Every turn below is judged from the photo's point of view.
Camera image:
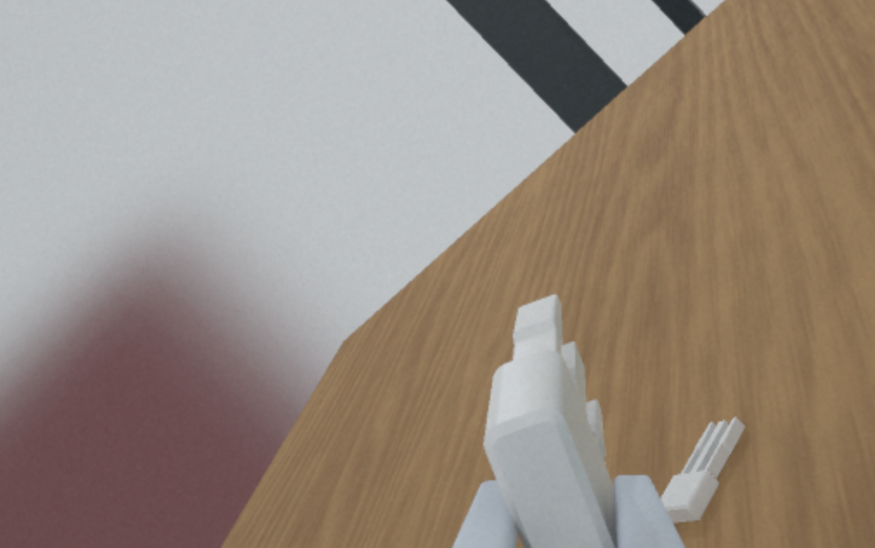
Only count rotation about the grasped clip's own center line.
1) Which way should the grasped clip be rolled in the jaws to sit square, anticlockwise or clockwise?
Clockwise
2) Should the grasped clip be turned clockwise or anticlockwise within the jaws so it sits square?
Clockwise
